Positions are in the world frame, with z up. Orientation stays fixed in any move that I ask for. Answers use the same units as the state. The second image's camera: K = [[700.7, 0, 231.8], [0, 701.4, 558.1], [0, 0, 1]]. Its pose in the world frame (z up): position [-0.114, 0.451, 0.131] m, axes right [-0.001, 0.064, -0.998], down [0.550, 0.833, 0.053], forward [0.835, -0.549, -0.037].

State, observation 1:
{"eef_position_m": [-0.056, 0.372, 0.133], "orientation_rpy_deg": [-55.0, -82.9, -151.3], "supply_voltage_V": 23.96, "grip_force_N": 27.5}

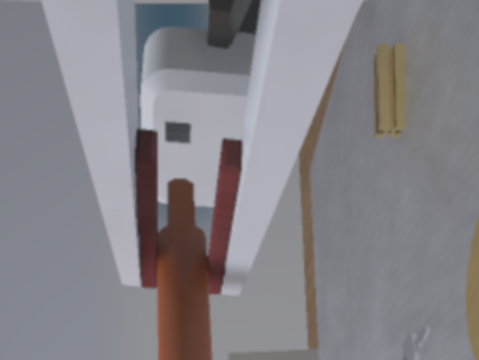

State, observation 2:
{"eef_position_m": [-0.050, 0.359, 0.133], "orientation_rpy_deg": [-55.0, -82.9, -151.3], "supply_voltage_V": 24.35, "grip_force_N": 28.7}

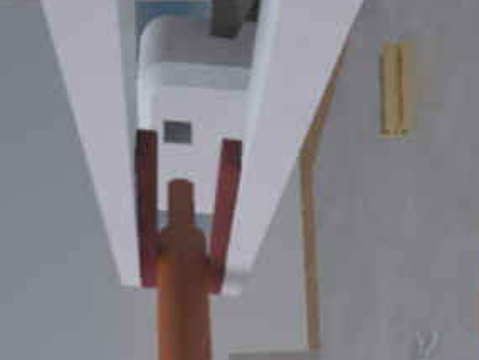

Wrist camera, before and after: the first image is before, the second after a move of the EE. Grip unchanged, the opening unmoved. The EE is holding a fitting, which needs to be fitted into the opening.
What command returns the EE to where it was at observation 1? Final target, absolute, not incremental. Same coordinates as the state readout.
[-0.056, 0.372, 0.133]
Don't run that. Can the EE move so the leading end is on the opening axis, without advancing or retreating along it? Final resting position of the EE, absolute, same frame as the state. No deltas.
[-0.051, 0.359, 0.133]
